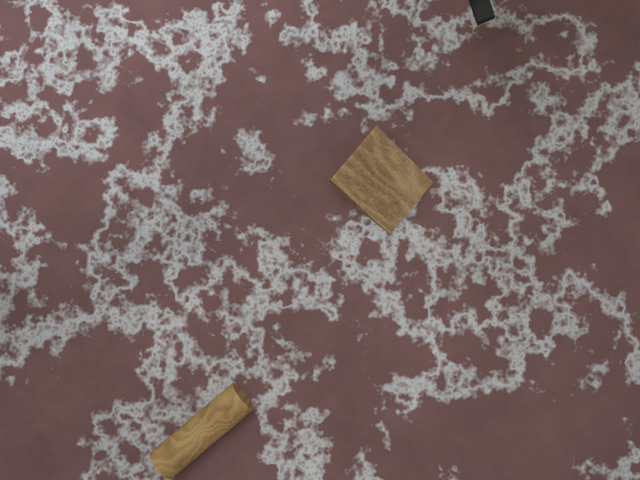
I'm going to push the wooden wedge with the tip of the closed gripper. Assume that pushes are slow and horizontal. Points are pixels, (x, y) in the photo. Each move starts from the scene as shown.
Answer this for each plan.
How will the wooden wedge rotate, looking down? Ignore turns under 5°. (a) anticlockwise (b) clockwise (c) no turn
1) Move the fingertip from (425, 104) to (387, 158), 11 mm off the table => c
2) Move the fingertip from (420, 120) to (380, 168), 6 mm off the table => c
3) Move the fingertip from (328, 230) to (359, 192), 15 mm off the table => c
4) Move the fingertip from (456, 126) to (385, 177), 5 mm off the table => b
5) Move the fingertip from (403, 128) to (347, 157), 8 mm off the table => a
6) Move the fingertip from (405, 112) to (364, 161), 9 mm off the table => a
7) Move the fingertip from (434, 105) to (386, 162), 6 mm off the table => c
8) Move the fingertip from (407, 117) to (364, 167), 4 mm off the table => a
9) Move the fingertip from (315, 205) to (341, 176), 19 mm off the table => b
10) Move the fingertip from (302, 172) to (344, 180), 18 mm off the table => a
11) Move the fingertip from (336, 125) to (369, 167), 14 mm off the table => c
